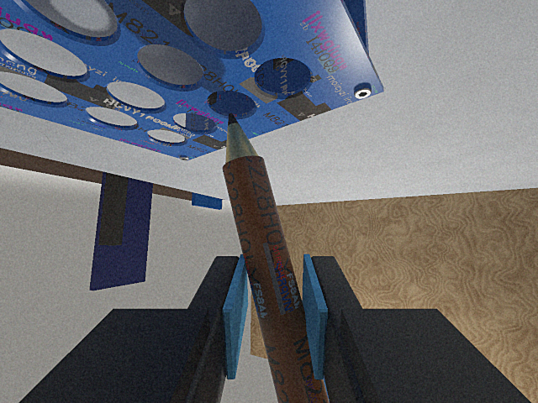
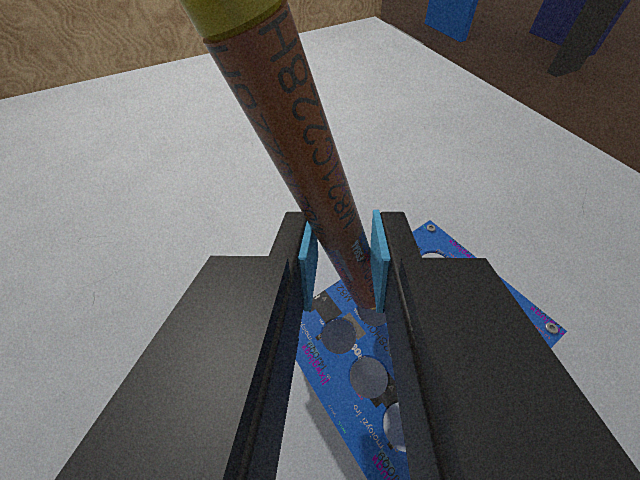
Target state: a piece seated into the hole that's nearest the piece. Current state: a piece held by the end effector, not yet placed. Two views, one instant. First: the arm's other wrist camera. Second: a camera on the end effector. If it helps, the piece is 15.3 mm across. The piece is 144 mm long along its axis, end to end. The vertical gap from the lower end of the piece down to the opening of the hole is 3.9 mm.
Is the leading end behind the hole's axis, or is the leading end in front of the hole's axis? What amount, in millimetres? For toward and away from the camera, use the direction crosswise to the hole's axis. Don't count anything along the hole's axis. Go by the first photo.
in front, 1 mm
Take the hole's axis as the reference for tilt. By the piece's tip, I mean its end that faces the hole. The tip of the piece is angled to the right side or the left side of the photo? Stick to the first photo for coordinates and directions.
It is angled to the left side.
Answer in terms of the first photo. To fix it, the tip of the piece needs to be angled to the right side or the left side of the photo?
It needs to be angled to the right side.
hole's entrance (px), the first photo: [231, 106]
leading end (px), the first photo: [230, 114]
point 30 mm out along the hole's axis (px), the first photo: [229, 183]
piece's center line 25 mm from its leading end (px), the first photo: [246, 177]
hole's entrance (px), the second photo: [374, 309]
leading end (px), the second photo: [375, 309]
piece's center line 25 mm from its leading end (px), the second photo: [365, 288]
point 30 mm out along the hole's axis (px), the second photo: [380, 284]
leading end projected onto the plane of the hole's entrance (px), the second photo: [374, 311]
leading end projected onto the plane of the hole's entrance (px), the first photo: [230, 104]
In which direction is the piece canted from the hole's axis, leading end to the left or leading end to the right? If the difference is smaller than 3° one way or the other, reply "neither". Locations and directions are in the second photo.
right
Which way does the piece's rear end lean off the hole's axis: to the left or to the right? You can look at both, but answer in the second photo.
left
